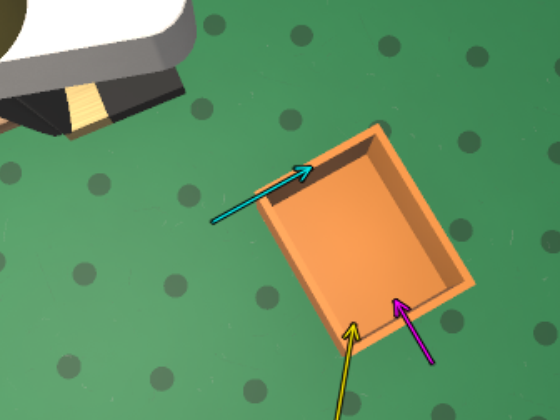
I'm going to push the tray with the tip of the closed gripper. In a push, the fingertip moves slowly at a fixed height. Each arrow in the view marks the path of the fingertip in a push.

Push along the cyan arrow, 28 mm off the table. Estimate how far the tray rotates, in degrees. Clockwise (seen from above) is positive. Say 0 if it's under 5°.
28
